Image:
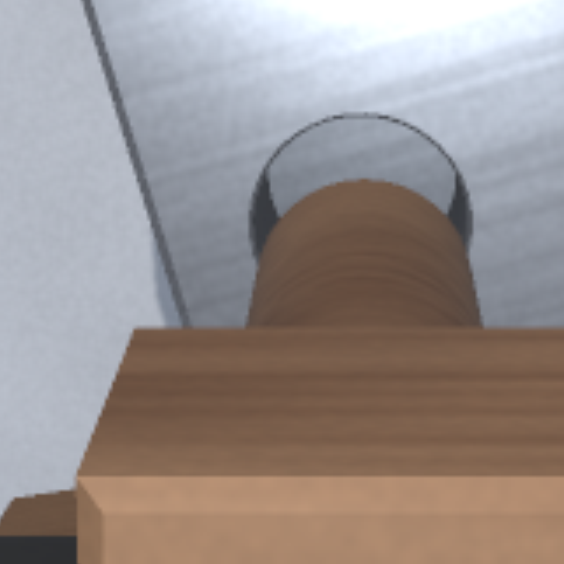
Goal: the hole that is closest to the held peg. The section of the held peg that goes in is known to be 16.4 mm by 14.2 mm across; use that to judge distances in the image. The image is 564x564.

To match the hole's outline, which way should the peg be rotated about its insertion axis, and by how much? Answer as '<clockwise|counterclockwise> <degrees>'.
counterclockwise 16
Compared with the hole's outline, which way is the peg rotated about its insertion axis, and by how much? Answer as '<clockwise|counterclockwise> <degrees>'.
clockwise 16
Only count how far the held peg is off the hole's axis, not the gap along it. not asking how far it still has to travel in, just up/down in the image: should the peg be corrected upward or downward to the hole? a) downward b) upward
b
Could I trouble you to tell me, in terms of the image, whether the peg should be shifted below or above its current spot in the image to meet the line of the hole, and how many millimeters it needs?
Above, 3.5 mm
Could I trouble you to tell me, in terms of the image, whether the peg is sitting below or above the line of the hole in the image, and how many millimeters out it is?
Below, 3.5 mm
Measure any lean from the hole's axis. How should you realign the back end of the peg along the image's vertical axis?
Tilt it up
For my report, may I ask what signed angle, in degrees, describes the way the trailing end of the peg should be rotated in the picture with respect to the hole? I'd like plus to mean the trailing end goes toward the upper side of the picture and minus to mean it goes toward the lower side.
+2°
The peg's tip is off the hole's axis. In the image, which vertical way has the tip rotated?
Up
